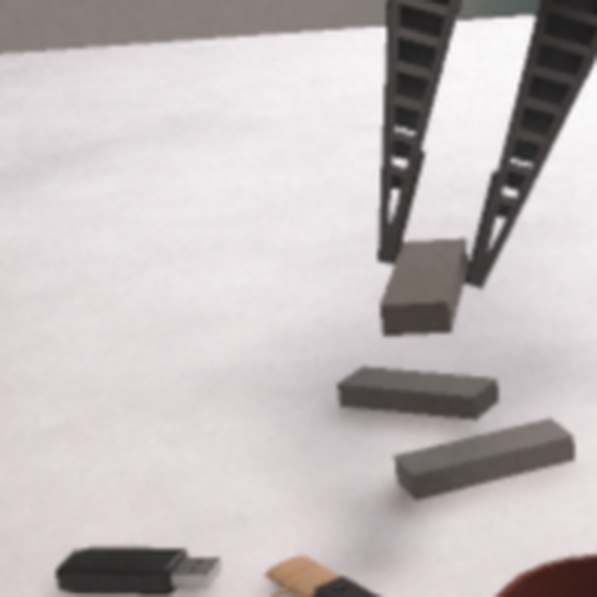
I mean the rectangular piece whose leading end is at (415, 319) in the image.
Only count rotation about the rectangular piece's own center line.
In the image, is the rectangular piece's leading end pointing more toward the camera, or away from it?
Toward
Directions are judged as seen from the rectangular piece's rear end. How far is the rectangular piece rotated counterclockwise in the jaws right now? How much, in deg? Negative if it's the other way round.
-19.7
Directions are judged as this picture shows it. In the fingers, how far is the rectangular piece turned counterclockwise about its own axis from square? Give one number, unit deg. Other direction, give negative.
+19.7
